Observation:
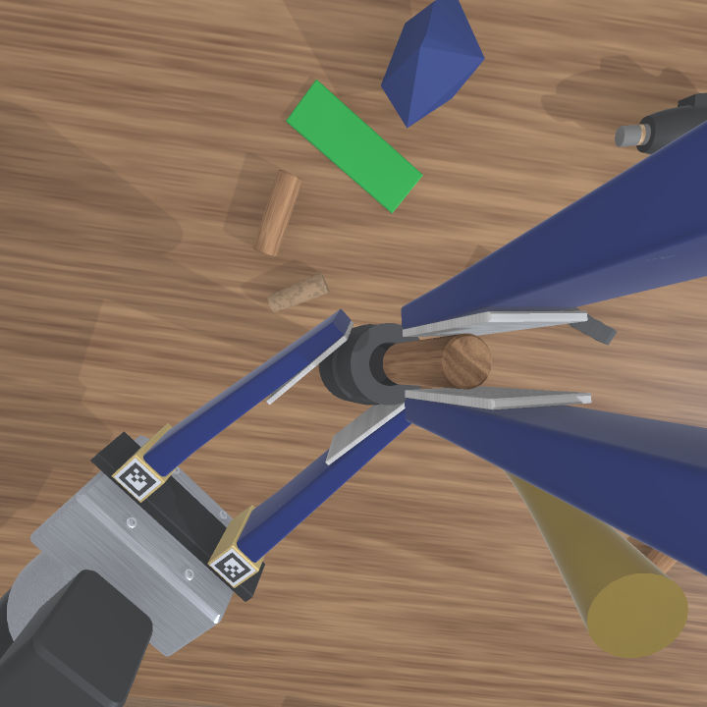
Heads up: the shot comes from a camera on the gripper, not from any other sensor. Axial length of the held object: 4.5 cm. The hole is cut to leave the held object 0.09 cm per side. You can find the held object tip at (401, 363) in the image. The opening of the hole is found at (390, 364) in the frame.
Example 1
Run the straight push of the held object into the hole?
Yes. It's lined up and straight, so guide it straight in.
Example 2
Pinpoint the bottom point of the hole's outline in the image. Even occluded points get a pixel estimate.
(390, 385)
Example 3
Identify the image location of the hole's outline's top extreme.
(389, 342)
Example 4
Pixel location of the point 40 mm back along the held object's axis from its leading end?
(459, 361)
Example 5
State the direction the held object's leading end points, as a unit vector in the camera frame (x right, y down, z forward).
[-0.28, 0.03, 0.96]
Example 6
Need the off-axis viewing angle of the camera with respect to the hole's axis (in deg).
20.7°
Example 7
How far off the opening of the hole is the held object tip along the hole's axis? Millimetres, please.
11.1 mm
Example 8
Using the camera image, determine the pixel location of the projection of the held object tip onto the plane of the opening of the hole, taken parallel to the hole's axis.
(390, 364)
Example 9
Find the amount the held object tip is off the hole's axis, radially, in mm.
0.0 mm
